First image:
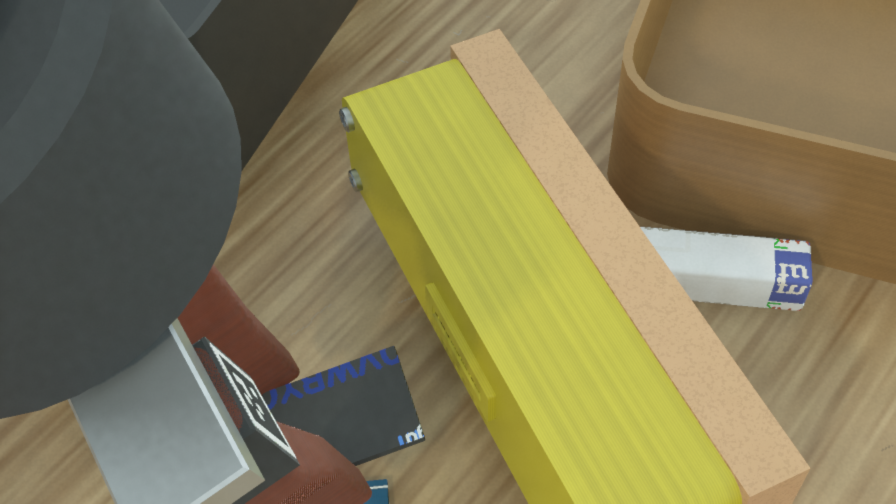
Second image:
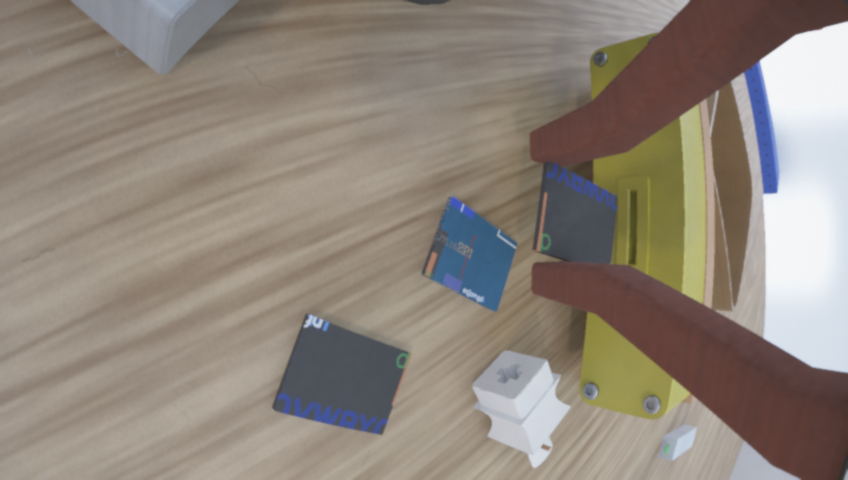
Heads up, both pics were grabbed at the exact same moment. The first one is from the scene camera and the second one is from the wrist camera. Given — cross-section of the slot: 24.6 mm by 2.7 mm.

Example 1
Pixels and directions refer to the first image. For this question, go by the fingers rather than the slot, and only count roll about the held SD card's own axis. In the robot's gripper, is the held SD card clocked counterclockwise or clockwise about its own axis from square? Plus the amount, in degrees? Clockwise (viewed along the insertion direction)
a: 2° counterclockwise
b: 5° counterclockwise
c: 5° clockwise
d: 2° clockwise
a
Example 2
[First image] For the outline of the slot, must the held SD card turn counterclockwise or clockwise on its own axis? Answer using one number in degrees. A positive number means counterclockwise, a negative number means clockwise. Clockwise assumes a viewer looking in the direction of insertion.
0
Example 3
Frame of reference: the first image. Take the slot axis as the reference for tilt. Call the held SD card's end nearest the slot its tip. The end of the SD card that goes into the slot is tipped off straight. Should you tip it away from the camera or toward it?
away
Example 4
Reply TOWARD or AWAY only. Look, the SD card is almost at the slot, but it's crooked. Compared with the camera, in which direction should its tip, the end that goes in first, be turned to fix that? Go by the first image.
AWAY
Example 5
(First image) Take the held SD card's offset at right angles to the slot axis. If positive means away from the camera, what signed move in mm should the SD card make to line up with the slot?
+0.8 mm
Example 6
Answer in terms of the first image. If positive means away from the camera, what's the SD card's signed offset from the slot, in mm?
-0.8 mm
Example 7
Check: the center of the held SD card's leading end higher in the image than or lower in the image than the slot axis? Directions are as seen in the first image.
lower
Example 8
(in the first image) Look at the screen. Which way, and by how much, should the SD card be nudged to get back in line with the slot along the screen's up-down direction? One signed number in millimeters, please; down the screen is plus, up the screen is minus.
-4.2 mm
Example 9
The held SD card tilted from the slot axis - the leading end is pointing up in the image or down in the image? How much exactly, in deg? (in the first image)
3° down
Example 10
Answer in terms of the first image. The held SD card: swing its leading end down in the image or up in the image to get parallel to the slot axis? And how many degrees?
3° up
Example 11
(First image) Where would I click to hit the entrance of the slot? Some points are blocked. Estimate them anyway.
[455, 352]
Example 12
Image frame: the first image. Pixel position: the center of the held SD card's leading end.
[409, 391]
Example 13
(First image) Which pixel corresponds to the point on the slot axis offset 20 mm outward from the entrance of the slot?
[374, 386]
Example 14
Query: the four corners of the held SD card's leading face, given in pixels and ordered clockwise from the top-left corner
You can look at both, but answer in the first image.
[394, 345], [396, 349], [426, 440], [424, 436]
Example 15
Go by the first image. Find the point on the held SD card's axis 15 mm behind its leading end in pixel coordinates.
[346, 415]
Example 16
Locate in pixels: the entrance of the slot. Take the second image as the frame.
[632, 226]
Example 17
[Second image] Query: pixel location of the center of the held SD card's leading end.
[611, 234]
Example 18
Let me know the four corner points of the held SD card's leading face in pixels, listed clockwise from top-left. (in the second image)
[612, 197], [617, 196], [610, 273], [604, 273]
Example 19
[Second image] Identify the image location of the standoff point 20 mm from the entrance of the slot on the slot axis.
[605, 217]
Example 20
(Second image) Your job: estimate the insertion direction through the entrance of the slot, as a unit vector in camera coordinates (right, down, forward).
[0.79, 0.10, 0.61]
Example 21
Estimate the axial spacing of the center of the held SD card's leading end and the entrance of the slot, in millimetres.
13.2
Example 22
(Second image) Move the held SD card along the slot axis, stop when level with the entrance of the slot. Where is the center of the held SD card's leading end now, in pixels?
[628, 239]
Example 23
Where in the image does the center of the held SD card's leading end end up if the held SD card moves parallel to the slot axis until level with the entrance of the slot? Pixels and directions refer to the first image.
[463, 369]
